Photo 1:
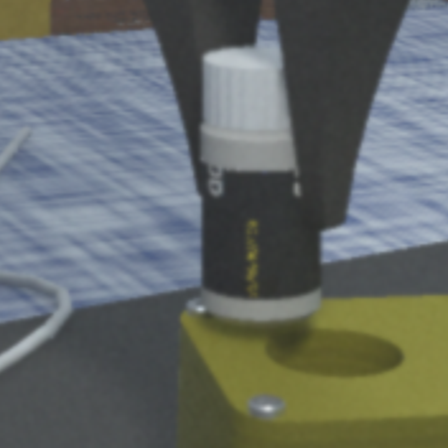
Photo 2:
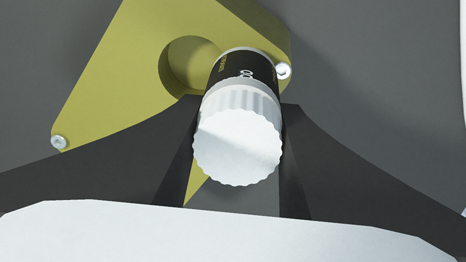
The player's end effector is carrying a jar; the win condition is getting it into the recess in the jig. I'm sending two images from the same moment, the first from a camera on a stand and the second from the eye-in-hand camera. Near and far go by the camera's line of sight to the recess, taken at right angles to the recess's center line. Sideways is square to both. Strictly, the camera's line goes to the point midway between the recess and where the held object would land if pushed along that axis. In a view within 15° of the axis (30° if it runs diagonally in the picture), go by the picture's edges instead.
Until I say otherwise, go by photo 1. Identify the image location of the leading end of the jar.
(261, 311)
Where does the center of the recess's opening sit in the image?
(334, 352)
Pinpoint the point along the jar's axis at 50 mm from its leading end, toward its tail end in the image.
(260, 66)
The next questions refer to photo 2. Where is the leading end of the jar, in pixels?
(244, 77)
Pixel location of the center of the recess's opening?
(193, 71)
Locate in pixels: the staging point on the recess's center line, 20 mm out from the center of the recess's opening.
(181, 91)
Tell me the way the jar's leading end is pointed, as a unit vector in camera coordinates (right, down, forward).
[0.05, -0.47, 0.88]
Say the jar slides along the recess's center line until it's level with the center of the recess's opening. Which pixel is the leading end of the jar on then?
(244, 74)
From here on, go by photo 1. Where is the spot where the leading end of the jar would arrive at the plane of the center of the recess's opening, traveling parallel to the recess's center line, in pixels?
(260, 327)
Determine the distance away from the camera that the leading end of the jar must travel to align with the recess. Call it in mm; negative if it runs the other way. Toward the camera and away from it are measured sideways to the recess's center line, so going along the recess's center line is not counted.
-12.4
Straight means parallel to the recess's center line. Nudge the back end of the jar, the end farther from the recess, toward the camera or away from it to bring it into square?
Toward the camera
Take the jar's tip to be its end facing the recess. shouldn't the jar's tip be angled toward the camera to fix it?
no
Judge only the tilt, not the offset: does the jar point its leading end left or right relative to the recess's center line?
Right
